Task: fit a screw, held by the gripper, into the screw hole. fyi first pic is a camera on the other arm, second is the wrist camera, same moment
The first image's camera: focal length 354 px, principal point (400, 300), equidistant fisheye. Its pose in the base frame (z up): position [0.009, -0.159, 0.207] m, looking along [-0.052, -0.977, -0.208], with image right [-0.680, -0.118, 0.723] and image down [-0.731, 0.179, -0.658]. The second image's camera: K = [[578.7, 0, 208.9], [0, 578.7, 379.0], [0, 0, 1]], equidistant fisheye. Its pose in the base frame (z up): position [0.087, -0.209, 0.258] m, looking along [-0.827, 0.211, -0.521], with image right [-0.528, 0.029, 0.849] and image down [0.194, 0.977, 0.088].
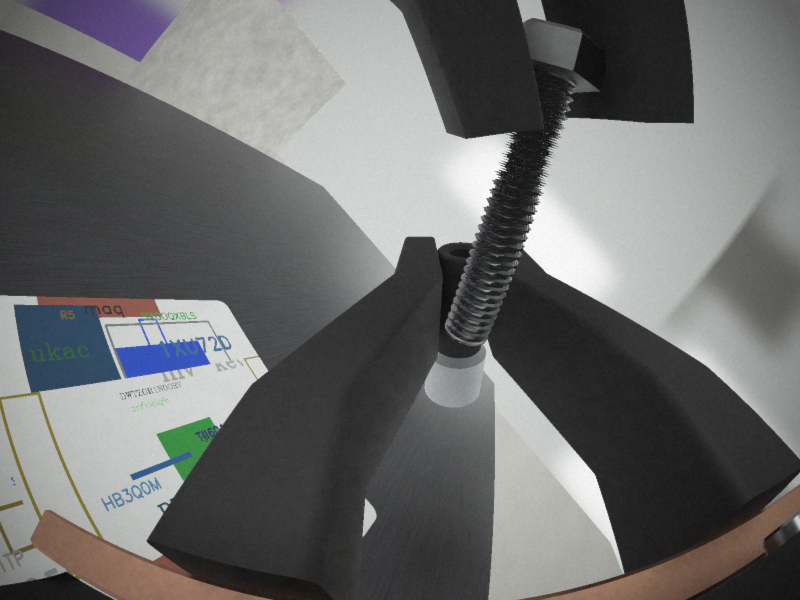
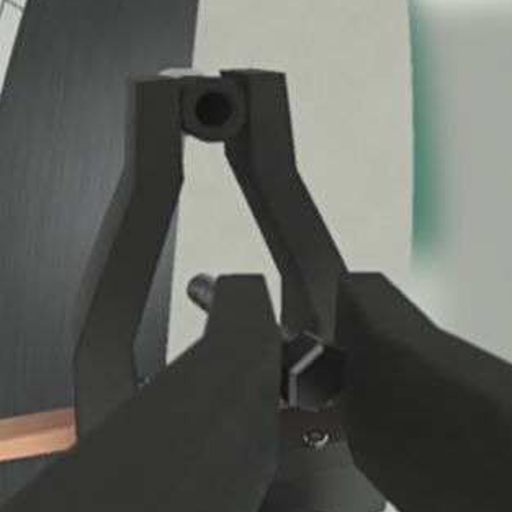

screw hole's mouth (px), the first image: (464, 250)
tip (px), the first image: (465, 333)
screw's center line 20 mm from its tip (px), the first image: (519, 182)
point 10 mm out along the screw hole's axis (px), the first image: (467, 204)
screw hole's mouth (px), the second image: (214, 110)
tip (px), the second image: (200, 288)
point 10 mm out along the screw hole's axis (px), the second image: (230, 114)
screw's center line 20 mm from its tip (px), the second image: (256, 330)
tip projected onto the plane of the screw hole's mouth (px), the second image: (199, 286)
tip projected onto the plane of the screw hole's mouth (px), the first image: (464, 338)
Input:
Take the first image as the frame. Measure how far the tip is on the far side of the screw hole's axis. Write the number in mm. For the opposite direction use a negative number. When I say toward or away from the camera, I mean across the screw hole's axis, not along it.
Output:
-32.1
